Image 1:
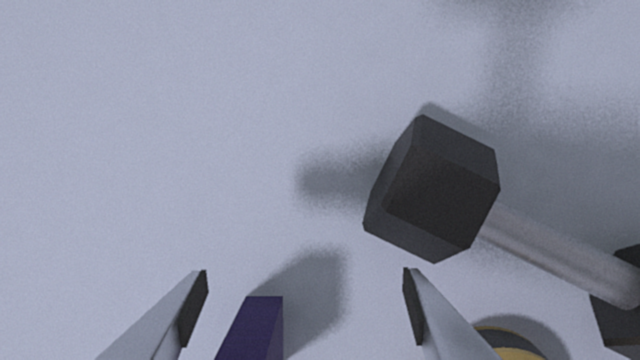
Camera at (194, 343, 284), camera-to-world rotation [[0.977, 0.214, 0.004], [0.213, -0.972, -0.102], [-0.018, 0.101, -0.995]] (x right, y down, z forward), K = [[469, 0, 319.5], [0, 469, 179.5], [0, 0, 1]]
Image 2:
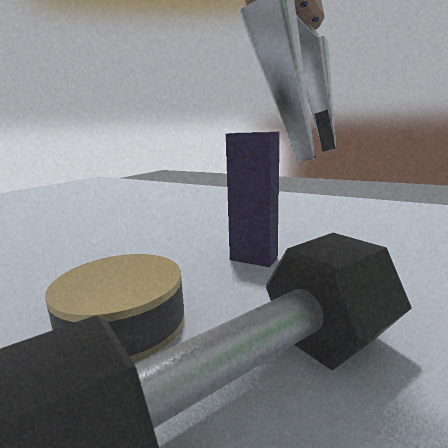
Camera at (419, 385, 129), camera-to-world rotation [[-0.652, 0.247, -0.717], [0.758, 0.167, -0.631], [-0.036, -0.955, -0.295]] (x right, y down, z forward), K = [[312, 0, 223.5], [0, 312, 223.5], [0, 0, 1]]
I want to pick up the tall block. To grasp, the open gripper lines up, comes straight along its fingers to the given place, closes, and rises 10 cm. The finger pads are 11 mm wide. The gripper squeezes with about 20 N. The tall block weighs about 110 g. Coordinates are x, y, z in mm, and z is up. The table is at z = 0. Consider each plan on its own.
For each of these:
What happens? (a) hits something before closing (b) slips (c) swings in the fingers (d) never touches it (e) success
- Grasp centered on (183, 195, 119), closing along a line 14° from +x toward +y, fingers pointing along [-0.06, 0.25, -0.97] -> e
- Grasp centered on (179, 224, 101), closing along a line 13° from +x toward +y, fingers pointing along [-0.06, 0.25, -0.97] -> e
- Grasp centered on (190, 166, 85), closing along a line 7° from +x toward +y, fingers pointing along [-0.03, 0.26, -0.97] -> d
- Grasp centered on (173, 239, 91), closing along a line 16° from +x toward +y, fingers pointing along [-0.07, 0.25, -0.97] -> e
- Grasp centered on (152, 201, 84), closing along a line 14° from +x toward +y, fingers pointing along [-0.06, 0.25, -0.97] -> a
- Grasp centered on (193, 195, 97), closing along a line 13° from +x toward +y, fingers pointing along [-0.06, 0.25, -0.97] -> e
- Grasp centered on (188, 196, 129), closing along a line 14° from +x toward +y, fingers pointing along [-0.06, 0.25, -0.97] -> d
